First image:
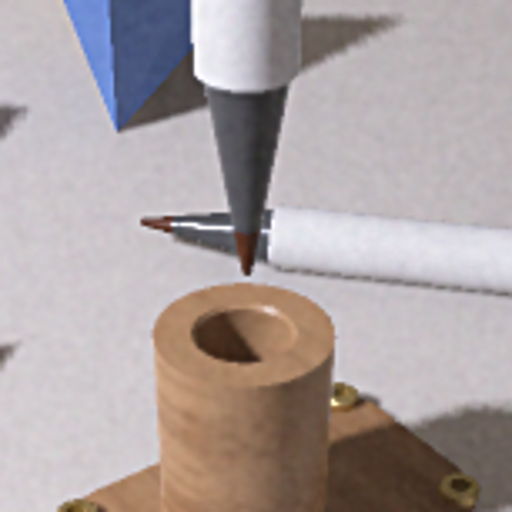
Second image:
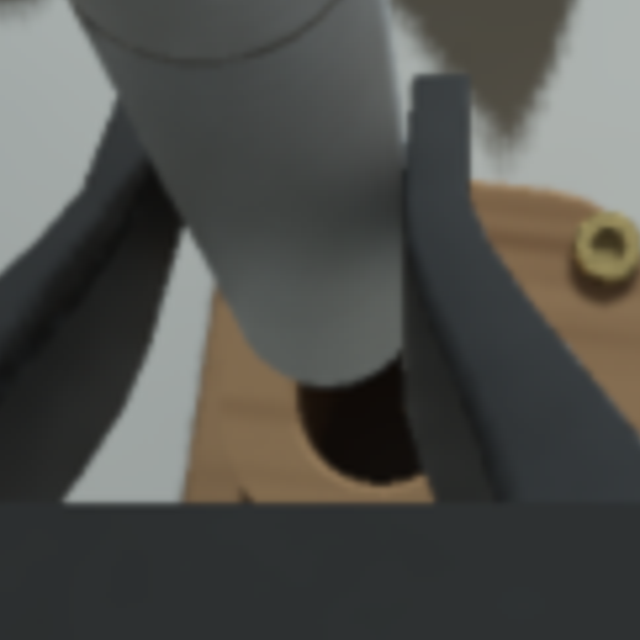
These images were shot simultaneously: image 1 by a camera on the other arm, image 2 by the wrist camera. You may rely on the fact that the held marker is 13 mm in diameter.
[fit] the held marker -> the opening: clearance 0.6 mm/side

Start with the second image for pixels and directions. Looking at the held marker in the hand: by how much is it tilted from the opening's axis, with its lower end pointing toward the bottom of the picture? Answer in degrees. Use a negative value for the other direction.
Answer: 0

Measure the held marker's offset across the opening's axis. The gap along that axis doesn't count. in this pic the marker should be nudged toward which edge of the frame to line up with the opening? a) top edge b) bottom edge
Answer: b

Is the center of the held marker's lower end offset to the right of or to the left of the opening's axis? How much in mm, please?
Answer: left, 2 mm

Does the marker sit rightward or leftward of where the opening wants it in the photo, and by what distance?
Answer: Leftward, 2 mm

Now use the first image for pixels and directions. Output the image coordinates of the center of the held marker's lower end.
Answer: [247, 273]

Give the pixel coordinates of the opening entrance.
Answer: [244, 332]

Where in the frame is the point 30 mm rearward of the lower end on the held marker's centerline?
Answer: [247, 59]

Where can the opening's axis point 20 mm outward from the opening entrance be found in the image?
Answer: [244, 208]

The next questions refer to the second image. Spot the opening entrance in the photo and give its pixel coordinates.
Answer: [382, 394]

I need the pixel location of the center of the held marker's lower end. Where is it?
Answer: [349, 353]

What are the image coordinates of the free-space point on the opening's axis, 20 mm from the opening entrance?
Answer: [372, 356]

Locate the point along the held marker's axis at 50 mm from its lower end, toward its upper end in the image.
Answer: [308, 223]

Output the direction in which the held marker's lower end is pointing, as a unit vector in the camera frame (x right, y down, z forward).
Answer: [0.00, 0.40, 0.91]

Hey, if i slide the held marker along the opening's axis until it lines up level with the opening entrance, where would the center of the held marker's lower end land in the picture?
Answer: [356, 375]

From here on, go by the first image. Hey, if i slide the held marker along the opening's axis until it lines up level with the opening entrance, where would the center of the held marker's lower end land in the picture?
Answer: [246, 342]
